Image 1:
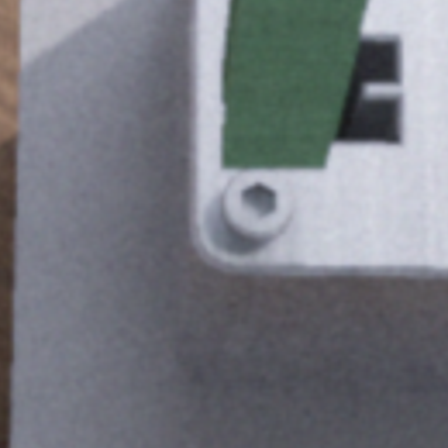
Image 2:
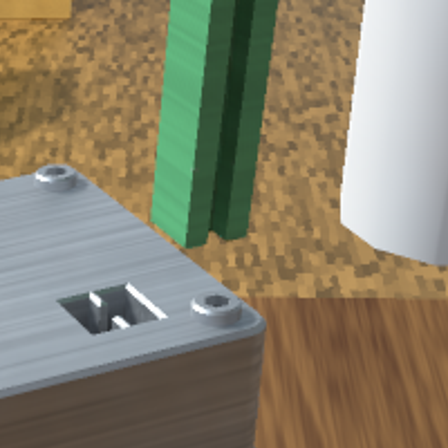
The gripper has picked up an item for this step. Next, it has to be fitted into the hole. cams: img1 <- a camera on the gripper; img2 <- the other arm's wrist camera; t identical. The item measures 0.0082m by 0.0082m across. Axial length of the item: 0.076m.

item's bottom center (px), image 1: [272, 122]
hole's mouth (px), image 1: [342, 89]
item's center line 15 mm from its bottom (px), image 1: [284, 53]
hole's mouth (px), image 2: [110, 308]
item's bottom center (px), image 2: [197, 231]
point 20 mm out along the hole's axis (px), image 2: [115, 155]
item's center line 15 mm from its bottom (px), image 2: [211, 107]
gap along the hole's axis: 11.6 mm
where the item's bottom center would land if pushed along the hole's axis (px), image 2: [191, 318]
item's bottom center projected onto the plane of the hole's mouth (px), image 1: [261, 173]
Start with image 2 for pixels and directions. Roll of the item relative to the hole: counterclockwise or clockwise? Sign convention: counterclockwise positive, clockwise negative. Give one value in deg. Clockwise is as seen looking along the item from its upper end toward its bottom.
0
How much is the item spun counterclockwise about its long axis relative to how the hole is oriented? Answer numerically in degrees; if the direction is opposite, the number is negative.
0
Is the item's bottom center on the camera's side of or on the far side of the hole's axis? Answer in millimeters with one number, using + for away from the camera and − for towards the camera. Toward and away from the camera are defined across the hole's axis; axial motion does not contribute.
-2.2
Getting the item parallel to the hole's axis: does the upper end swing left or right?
left
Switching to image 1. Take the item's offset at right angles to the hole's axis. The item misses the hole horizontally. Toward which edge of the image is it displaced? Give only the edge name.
left
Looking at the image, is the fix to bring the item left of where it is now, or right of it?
The fix is to bring it right.
